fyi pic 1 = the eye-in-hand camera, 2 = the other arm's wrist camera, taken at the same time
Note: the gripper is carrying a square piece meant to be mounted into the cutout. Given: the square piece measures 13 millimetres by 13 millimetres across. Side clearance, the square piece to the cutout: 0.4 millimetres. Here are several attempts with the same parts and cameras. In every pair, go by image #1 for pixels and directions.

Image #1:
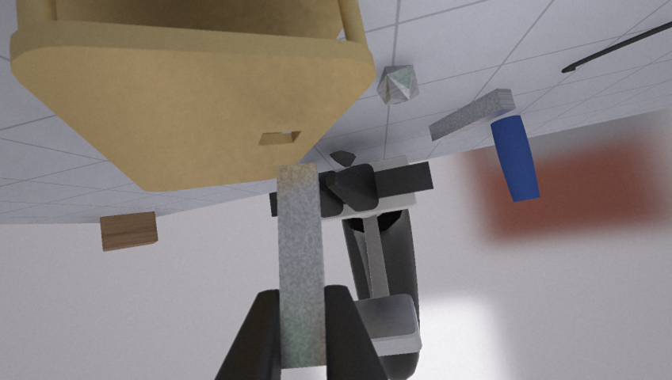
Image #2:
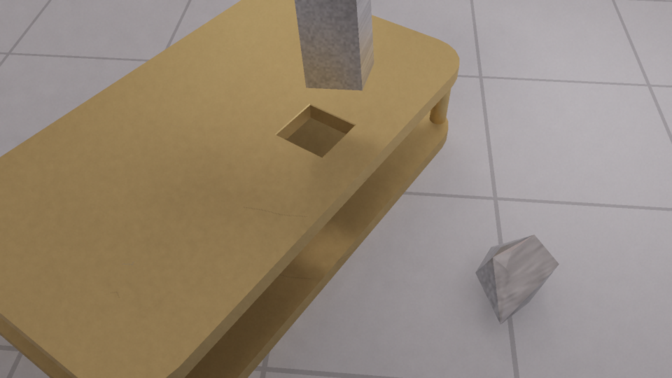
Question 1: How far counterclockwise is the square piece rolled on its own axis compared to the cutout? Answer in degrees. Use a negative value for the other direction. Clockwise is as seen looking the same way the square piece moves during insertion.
21
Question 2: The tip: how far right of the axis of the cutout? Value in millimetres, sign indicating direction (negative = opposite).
4.8
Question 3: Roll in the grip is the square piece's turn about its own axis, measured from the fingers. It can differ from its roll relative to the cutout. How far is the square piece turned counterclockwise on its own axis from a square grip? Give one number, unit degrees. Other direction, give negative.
0
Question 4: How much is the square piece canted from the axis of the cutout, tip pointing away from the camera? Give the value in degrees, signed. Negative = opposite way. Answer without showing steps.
7
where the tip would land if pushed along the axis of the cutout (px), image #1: (291, 132)
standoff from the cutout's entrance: 14.0 mm

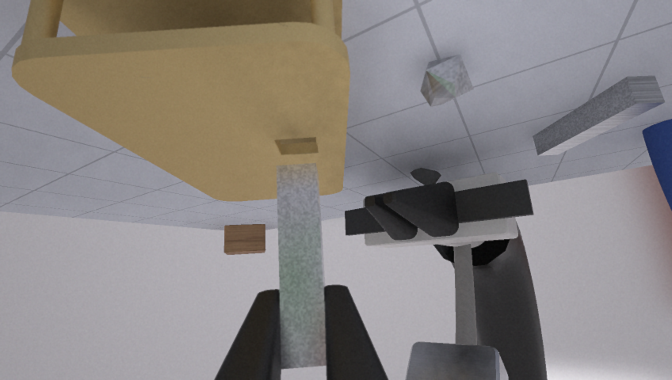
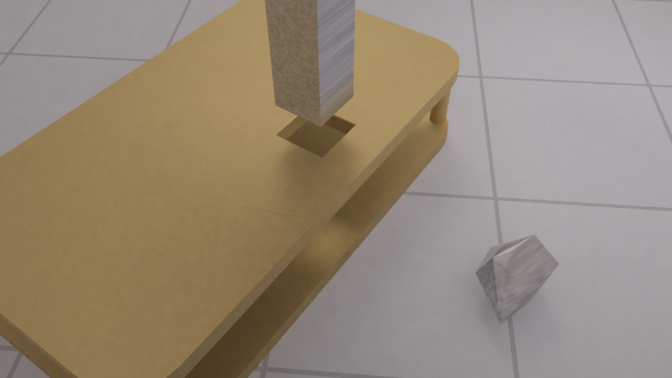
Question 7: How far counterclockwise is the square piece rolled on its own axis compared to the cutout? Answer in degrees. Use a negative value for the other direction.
0
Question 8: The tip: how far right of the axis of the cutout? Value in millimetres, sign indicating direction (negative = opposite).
0.0
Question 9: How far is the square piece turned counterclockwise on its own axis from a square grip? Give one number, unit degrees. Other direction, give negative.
0
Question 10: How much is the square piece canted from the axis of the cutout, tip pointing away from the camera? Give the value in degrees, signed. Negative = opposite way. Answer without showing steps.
0
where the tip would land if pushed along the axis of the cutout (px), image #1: (297, 146)
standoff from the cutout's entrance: 8.9 mm

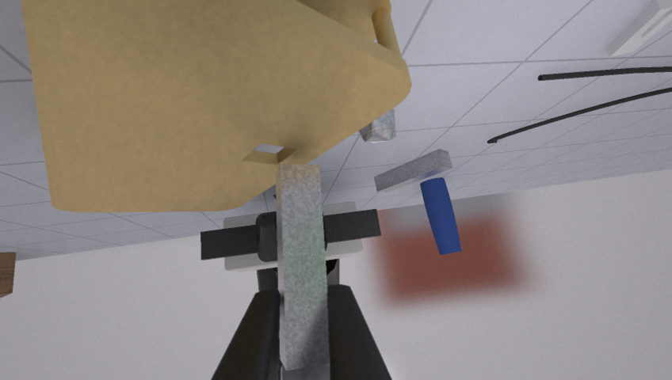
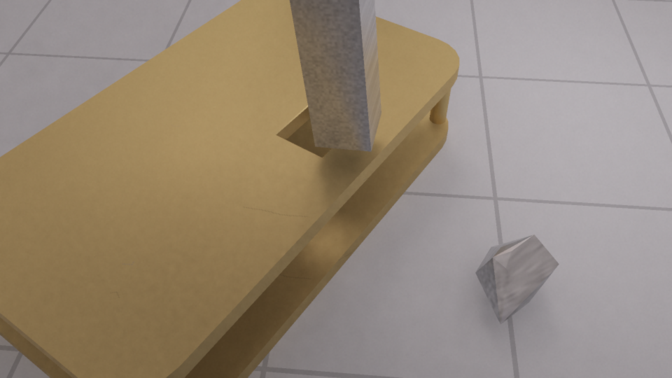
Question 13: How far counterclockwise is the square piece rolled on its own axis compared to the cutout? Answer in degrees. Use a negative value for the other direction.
22
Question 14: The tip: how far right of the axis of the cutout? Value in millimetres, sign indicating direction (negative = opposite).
8.2
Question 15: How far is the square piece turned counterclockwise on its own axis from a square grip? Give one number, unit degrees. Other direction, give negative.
-18
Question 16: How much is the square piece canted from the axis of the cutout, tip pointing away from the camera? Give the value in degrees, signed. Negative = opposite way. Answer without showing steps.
-1
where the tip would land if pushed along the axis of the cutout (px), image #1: (294, 158)
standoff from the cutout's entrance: 4.7 mm

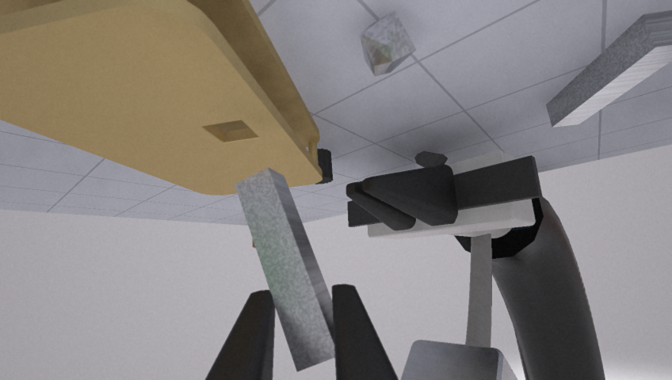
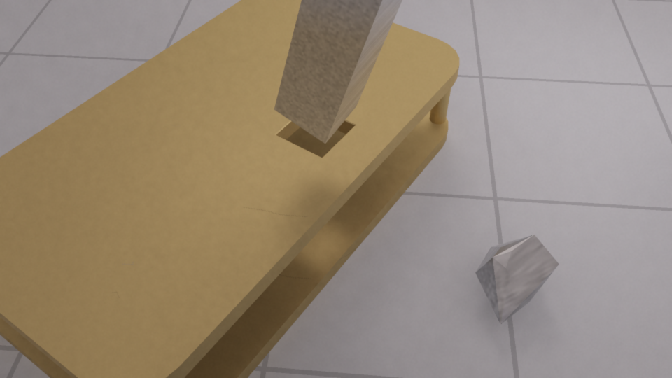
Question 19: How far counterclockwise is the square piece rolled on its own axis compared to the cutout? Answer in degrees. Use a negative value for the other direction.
5
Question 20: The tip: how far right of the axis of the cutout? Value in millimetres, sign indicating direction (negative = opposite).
9.5
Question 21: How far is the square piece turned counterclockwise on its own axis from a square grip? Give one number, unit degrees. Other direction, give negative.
15
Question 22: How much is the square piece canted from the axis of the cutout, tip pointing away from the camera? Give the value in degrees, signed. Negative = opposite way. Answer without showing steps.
7
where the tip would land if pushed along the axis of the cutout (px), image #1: (260, 139)
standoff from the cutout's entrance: 15.4 mm

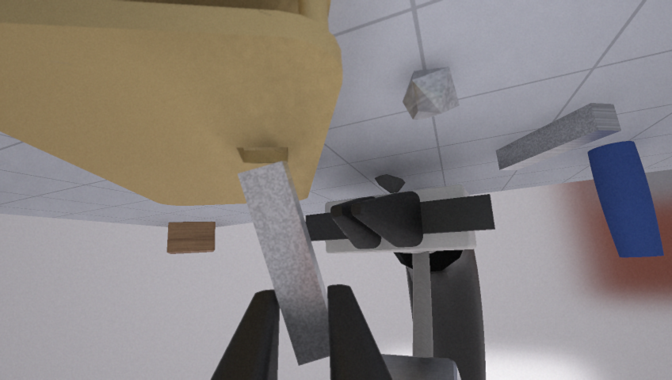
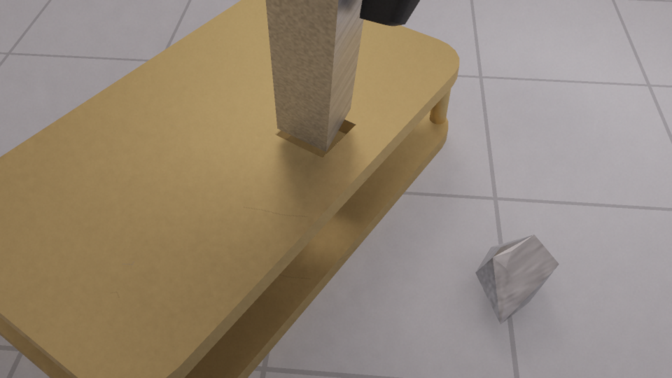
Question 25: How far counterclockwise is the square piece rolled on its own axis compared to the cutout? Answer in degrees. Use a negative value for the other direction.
9
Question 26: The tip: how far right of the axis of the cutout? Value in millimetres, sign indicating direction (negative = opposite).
-0.2
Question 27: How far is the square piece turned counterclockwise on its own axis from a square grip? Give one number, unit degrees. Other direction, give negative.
-2
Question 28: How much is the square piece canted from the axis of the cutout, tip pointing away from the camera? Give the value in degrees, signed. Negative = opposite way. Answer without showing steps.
-15
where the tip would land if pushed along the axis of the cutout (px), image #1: (263, 156)
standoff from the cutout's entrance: 3.5 mm

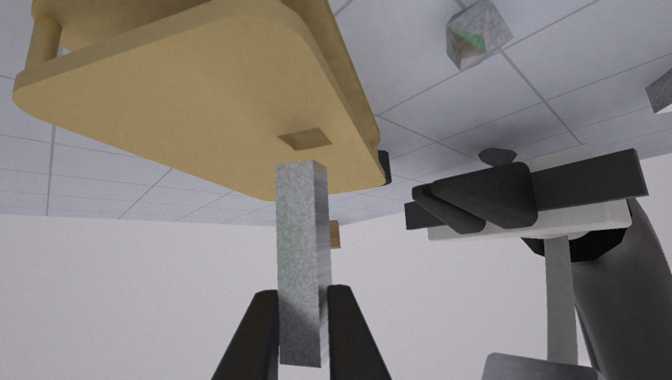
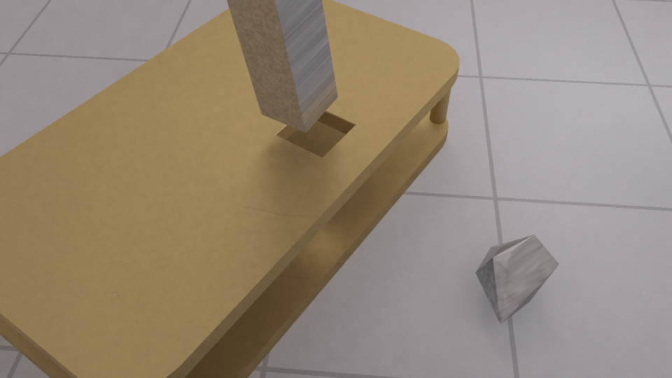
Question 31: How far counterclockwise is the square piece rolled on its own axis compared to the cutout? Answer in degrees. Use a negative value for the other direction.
1
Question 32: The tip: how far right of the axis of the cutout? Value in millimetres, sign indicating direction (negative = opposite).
-1.8
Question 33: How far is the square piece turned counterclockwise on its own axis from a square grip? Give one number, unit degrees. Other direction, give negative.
18
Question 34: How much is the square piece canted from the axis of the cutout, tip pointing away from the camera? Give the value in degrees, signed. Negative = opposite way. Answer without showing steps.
-8
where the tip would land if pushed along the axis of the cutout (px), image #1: (300, 144)
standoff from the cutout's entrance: 7.6 mm
